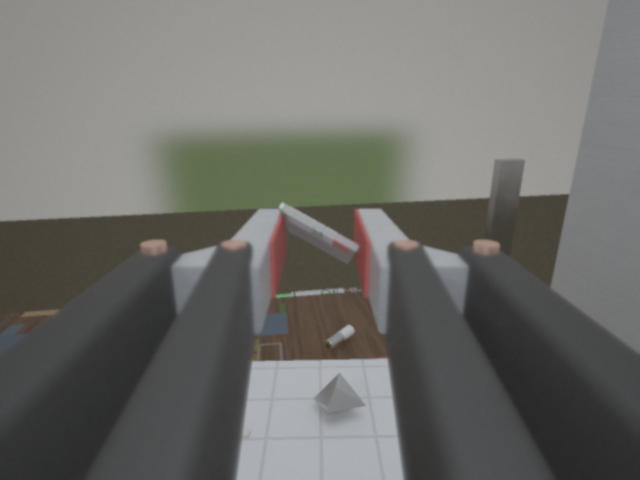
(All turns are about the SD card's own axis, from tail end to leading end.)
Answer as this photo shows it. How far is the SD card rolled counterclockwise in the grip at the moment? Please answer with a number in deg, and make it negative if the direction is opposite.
-30

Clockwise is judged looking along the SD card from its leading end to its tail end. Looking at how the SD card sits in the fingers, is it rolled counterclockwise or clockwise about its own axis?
Counterclockwise

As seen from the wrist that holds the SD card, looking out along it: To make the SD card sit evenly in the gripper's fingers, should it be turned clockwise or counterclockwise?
Counterclockwise

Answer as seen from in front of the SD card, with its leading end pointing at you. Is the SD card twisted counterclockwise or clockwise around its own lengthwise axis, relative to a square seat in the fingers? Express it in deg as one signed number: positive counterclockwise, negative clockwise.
30
